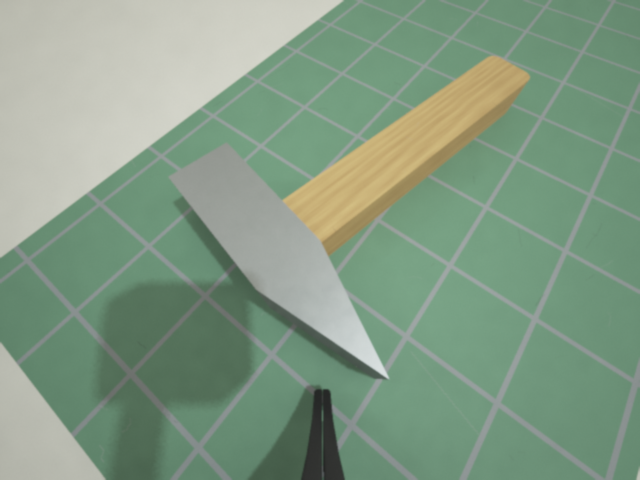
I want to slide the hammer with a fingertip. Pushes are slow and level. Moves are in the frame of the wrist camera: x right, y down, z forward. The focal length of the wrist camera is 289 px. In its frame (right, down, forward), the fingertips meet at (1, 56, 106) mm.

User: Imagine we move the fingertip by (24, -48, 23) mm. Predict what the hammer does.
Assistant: It slides, and turns counterclockwise by about 35° (seen from above).

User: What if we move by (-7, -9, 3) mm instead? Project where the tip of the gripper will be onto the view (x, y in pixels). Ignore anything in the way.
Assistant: (304, 365)
